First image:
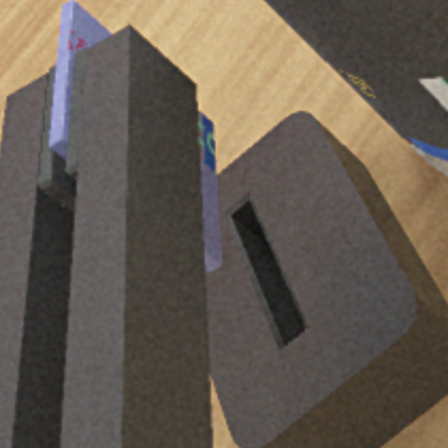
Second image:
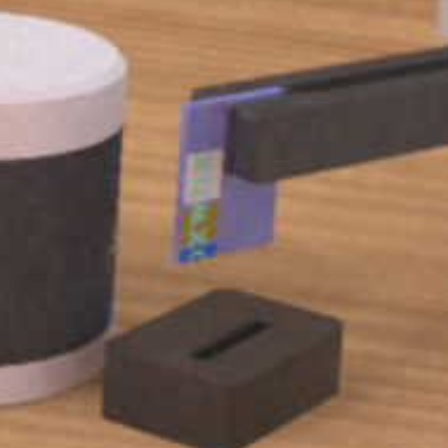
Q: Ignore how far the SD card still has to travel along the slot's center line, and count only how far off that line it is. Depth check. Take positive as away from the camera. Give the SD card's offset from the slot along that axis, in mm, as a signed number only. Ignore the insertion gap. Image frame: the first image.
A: -1
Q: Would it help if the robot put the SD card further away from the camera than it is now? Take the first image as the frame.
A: Yes
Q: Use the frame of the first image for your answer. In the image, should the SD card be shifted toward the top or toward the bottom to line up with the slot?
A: Toward the bottom
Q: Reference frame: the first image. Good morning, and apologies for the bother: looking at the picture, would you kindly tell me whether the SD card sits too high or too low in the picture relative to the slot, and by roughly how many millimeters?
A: Too high, by 3 mm
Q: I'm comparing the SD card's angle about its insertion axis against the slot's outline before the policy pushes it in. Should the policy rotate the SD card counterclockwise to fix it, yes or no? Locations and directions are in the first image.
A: Yes.
